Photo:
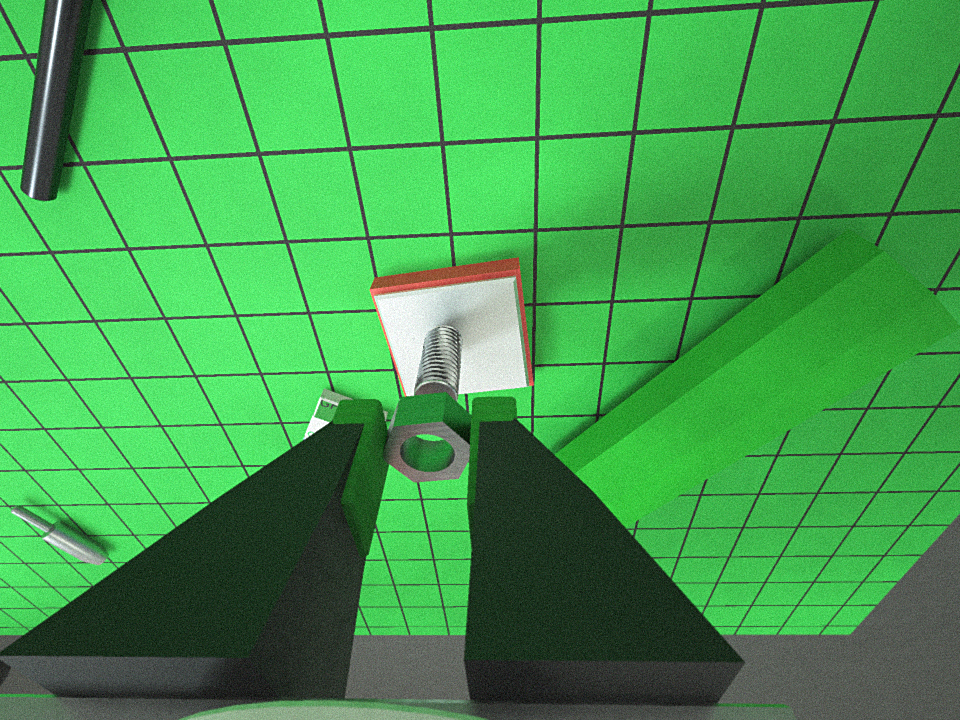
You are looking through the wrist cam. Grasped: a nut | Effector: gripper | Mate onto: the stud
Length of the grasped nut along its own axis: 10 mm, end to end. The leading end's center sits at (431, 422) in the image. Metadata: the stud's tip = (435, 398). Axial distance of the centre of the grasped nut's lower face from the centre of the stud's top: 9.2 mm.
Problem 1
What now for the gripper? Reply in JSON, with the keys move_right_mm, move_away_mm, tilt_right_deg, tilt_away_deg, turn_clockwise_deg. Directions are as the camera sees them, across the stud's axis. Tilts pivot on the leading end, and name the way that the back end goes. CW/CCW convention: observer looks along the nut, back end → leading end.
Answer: {"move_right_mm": 0.0, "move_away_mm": 0.0, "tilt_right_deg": 0, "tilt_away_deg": 0, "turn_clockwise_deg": 0}

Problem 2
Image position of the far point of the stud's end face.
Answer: (433, 414)

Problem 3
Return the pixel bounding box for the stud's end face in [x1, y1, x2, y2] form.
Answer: [413, 381, 457, 414]

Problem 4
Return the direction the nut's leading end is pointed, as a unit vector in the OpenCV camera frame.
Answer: [0.03, -0.60, 0.80]

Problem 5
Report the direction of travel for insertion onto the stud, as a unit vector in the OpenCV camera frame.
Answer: [0.02, -0.60, 0.80]

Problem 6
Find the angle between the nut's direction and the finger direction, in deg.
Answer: 0°

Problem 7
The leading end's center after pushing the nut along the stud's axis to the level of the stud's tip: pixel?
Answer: (435, 398)

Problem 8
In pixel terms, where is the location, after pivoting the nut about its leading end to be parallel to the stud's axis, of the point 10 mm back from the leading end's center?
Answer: (427, 453)

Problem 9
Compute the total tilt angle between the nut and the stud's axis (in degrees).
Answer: 0°
